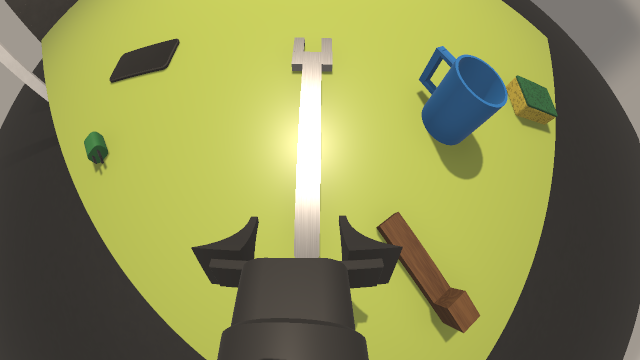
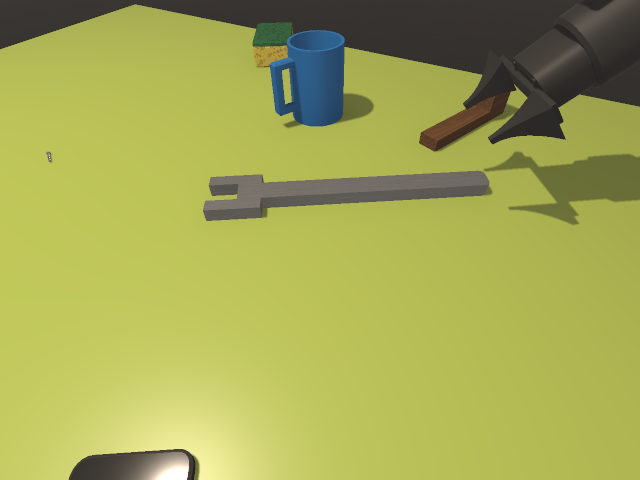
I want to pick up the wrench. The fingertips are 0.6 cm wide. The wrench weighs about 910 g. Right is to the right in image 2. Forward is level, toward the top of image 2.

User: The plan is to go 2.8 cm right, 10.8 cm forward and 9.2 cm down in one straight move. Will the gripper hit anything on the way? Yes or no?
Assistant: Yes
